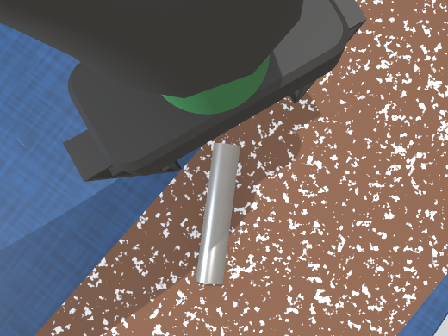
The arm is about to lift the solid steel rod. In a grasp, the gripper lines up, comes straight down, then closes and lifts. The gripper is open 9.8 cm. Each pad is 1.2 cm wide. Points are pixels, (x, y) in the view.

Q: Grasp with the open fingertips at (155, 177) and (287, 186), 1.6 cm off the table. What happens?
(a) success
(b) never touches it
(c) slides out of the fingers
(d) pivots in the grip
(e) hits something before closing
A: c
